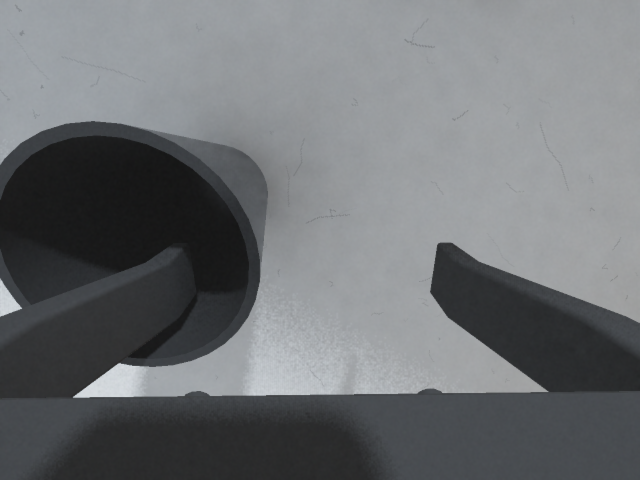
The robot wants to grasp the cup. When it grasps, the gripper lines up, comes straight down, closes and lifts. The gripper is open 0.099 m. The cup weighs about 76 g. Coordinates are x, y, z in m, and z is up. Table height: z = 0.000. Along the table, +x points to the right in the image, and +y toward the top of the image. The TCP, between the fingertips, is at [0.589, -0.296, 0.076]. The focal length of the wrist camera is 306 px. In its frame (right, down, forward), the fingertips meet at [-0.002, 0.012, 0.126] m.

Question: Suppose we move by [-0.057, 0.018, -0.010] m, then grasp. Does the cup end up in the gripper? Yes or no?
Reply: Yes
